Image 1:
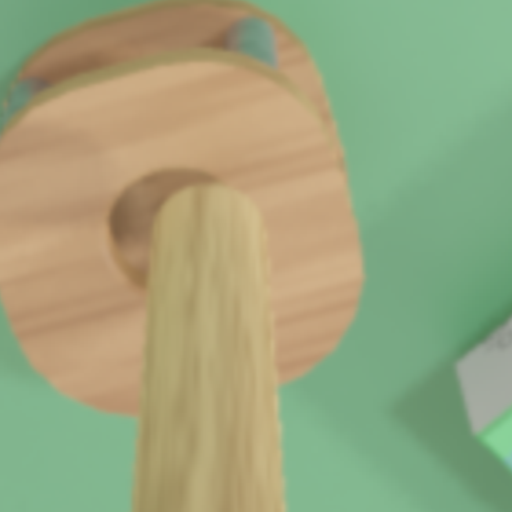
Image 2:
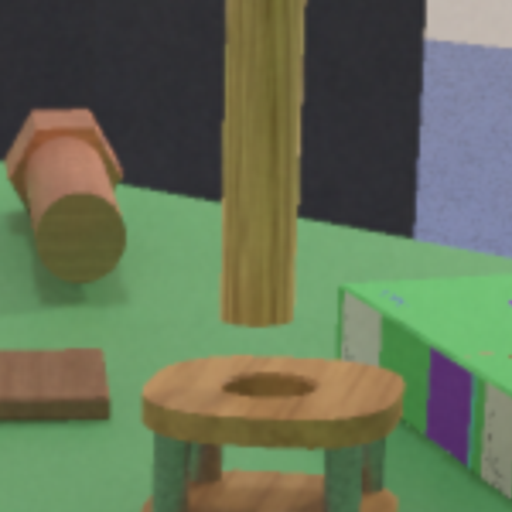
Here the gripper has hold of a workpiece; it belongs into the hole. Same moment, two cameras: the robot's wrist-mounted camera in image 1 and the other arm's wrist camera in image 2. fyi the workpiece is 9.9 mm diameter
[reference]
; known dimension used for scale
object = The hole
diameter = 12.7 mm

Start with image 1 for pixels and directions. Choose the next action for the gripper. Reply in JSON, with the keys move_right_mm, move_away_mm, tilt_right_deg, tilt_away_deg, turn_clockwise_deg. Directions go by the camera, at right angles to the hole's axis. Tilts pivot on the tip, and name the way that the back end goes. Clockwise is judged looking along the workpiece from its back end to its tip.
{"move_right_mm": -3.0, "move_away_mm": 3.7, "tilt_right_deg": 0, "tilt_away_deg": 0, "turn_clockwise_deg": 0}
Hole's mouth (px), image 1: (174, 236)
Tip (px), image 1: (209, 236)
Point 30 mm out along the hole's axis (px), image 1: (166, 405)
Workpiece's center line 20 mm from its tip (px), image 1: (208, 349)
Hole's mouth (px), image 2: (268, 384)
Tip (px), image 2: (256, 318)
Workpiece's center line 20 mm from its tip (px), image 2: (261, 168)
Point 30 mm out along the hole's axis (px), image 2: (275, 158)
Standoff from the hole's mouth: 8 mm
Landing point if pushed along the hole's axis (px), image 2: (255, 376)
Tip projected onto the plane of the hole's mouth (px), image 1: (209, 199)
